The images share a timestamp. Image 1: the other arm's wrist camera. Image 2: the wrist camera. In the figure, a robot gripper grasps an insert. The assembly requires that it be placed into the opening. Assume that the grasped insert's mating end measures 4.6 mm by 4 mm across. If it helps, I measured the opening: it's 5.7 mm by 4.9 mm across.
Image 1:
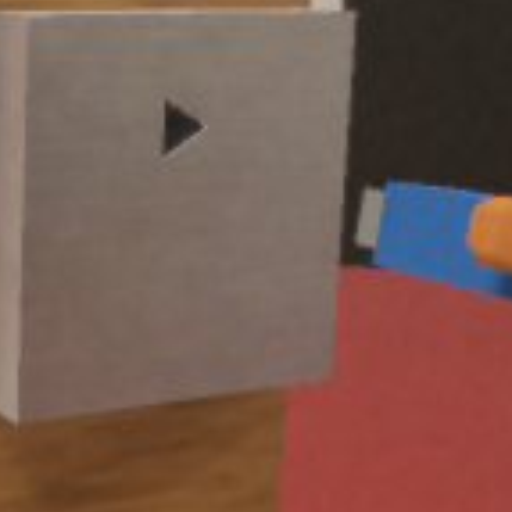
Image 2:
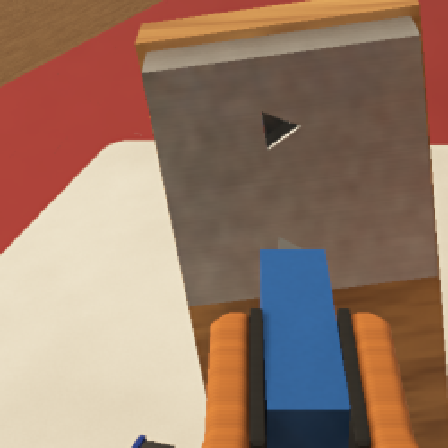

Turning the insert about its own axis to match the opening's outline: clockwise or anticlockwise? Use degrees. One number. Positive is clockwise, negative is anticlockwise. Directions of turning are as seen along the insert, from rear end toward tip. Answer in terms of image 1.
-8
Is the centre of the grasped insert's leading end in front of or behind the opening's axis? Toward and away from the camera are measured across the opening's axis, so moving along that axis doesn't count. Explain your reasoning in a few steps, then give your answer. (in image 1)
Image 1: tip at (371, 216), opening at (179, 128)
Image 2: tip at (289, 252), opening at (276, 129)
Let g be the gap along the axis, d the offset away from image 1's camera, and s the offset downward in image 1
s ≈ 4.1 mm
In image 1 it looks 16.6 mm out along the axis: 0.6 g + 0.8 d - 0.02 s = 16.6
In image 2 it looks 0.5 mm across the axis (right is positive): 0.99 d - 0.16 s = 0.5
Solving: g = 26.2 mm, d = 1.2 mm
Answer: Behind
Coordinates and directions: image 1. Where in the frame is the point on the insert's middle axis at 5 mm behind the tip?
(417, 226)
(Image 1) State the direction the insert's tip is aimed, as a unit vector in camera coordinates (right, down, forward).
[-0.42, -0.16, 0.89]
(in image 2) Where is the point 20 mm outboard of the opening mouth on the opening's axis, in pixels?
(281, 196)
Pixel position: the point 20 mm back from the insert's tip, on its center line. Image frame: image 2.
(299, 355)
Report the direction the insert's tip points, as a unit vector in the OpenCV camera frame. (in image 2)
[-0.01, -0.40, 0.92]
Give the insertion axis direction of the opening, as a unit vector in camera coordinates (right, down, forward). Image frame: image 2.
[0.00, -0.41, 0.91]
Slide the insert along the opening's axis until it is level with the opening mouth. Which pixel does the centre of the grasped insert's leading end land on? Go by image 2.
(281, 155)
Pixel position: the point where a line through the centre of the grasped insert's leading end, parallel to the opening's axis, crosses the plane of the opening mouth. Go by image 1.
(179, 171)
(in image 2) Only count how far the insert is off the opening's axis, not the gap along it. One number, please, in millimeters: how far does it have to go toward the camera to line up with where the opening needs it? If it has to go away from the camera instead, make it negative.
+4.2 mm
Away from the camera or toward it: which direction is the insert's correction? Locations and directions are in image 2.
Toward the camera.
